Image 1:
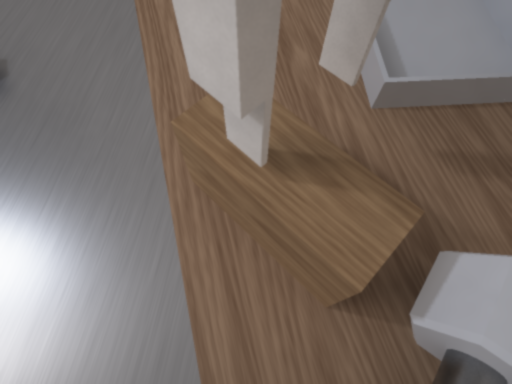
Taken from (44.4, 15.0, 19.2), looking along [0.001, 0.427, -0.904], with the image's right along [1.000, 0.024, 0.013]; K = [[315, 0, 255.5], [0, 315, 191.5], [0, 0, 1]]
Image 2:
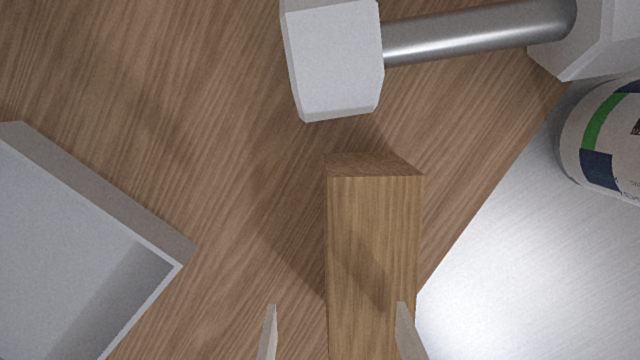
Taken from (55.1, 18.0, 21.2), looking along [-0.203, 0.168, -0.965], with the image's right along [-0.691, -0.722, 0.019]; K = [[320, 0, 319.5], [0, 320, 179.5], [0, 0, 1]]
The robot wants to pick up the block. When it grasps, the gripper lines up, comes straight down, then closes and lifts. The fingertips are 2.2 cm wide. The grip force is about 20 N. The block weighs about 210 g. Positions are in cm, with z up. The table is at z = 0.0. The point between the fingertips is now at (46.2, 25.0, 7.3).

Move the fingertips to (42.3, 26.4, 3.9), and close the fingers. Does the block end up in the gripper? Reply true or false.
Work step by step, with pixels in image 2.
Open fingertips: (311, 335) and (406, 333)
Their height above the table: 3.9 cm
Way in: clear.
The fingers overlap it by 2.5 cm from their tips.
Width at the pads: 4.7 cm
Once gripped, the pads press on it head-on.
Weight: about 210 g
Center of mass: (363, 253), 5.4 cm horizontally from the middle of where it's gripped
The pads can hold that.
Answer: true
